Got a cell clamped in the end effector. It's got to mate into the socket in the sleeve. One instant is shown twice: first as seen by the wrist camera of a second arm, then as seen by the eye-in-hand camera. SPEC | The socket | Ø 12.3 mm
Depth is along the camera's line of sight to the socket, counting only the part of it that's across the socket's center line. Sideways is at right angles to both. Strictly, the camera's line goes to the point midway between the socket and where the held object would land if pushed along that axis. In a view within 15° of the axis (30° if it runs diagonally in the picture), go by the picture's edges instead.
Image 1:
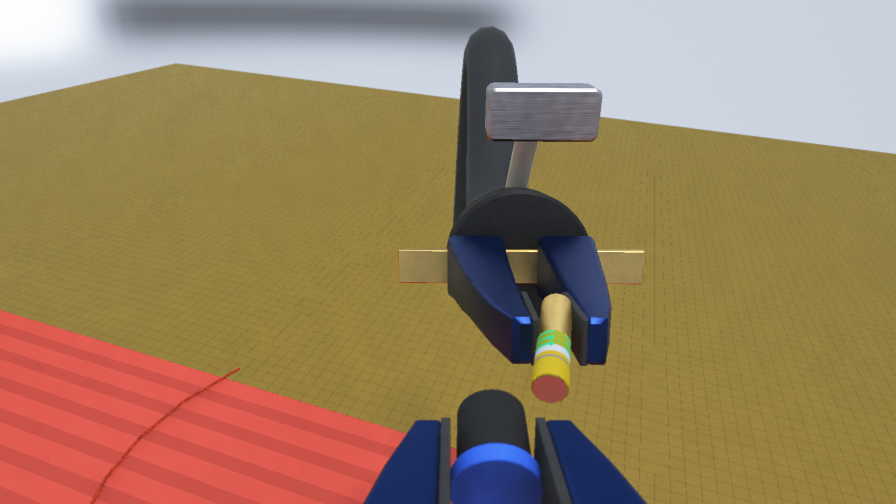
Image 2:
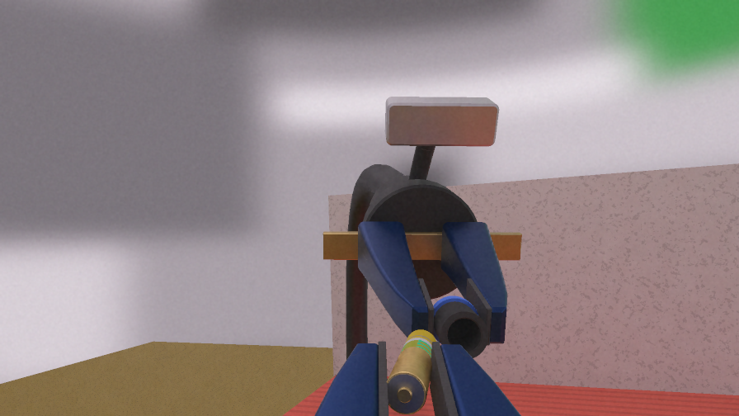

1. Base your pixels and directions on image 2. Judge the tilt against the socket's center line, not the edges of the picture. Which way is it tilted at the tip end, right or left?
right
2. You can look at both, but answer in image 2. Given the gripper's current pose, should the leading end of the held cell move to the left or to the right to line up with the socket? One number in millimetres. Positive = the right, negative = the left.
+15
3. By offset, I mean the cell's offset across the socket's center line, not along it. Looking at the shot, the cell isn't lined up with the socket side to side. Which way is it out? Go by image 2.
Left
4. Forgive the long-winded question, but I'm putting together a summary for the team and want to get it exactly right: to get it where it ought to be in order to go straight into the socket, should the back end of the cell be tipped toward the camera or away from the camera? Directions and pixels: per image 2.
Away
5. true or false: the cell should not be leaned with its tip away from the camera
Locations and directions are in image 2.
true
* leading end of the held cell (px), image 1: [550, 389]
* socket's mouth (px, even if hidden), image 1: [490, 415]
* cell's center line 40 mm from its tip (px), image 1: [556, 312]
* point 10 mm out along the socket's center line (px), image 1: [489, 390]
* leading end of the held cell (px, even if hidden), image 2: [421, 344]
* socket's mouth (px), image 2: [464, 335]
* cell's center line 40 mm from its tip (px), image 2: [407, 387]
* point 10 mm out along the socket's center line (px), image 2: [470, 343]
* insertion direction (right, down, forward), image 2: [0.01, 0.02, 1.00]
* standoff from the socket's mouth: 11 mm
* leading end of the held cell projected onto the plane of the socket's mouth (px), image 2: [418, 336]
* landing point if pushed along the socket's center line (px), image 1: [556, 417]
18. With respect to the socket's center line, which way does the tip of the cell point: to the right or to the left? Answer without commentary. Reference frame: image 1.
left
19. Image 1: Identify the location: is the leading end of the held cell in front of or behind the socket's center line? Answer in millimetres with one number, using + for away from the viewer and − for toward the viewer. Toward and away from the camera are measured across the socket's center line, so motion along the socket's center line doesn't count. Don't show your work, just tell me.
+3
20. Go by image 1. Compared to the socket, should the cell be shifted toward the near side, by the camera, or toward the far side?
Toward the near side, 3 mm.
